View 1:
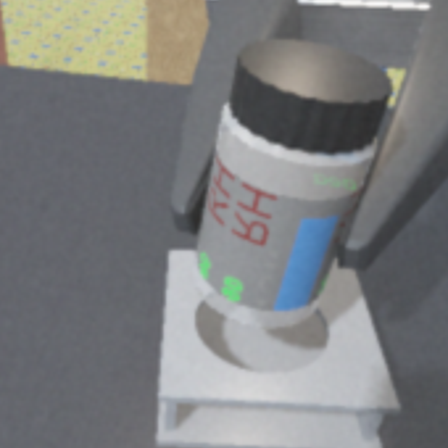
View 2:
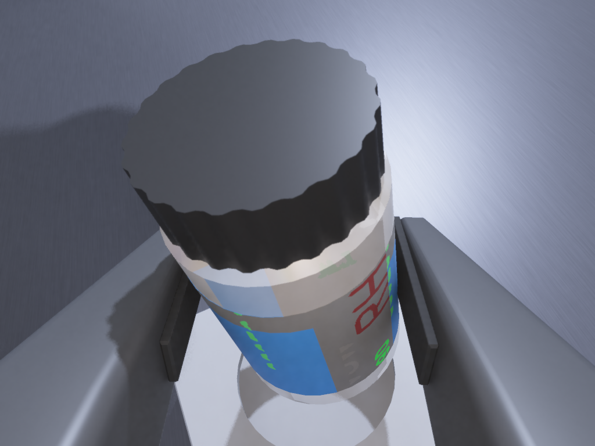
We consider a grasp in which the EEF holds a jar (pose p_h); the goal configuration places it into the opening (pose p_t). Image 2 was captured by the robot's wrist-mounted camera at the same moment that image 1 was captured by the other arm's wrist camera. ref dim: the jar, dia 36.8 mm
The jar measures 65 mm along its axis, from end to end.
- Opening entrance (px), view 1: (261, 323)
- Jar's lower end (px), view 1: (254, 286)
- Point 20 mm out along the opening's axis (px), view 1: (270, 272)
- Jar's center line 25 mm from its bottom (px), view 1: (274, 216)
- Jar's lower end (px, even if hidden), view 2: (321, 328)
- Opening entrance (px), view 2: (314, 369)
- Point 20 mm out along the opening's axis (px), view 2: (308, 336)
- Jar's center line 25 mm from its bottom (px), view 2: (302, 273)
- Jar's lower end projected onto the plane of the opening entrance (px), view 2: (325, 355)
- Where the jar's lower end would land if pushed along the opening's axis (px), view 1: (248, 327)
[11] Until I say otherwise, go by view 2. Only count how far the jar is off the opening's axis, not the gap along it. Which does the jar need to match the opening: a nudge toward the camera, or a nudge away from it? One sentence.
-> It needs a nudge toward the camera.
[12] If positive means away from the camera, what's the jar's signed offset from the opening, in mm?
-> +3.4 mm
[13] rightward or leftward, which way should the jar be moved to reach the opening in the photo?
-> leftward
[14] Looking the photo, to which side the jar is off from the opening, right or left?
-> Right
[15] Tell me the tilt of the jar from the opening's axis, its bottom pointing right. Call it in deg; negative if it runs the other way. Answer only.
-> +5.2
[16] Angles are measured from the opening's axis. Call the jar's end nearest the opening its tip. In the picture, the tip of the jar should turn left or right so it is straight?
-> left
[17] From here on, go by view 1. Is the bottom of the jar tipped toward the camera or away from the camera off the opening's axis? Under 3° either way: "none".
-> none
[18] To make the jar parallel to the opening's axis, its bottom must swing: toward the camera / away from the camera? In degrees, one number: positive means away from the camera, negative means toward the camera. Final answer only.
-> -1.2
